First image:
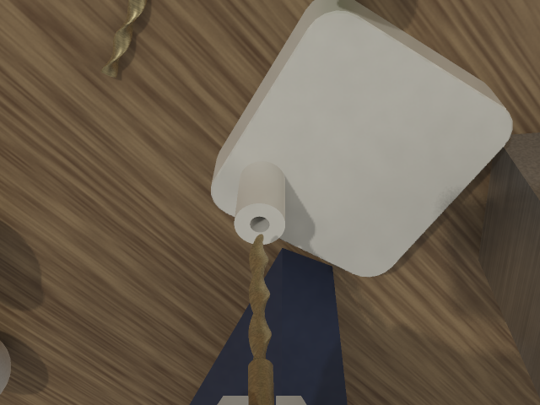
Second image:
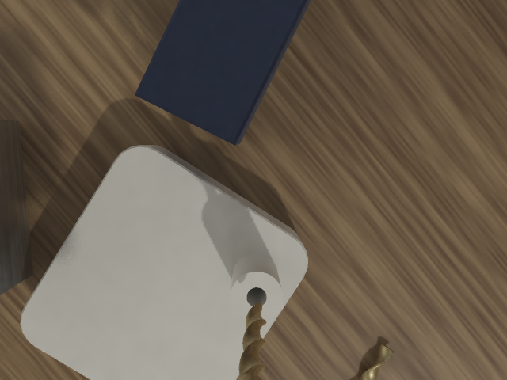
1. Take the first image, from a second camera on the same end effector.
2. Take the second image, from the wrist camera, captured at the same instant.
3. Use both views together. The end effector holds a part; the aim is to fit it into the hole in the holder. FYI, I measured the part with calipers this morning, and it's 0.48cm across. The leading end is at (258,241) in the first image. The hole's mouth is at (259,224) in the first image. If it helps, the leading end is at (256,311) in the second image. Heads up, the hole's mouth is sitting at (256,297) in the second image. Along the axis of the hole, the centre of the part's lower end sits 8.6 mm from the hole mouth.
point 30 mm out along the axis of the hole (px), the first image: (254,303)
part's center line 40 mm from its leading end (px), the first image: (260,367)
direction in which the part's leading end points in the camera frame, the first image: [-0.03, -0.56, 0.83]
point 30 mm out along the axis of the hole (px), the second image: (259,340)
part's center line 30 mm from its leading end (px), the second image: (252,362)
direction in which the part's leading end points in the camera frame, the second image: [0.03, -0.09, 1.00]
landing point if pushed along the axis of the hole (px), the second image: (256,301)
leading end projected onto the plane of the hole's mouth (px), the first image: (259,221)
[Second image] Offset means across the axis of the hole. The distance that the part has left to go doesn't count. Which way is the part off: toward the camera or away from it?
Away from the camera, 1.0 mm.
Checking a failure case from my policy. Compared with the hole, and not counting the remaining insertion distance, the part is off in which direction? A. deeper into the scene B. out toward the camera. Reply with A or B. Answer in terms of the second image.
A
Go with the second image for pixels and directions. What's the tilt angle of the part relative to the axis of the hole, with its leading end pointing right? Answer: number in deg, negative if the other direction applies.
3
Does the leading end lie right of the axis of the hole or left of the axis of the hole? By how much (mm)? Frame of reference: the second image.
left, 0.2 mm
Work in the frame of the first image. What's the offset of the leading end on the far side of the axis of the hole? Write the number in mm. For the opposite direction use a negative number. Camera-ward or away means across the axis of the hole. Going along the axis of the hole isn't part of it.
-1.0
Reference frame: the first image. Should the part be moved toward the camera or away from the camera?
away from the camera
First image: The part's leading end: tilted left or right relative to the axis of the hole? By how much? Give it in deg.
left, 3°
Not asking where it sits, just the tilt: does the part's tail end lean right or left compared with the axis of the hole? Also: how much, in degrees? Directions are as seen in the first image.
right, 3°
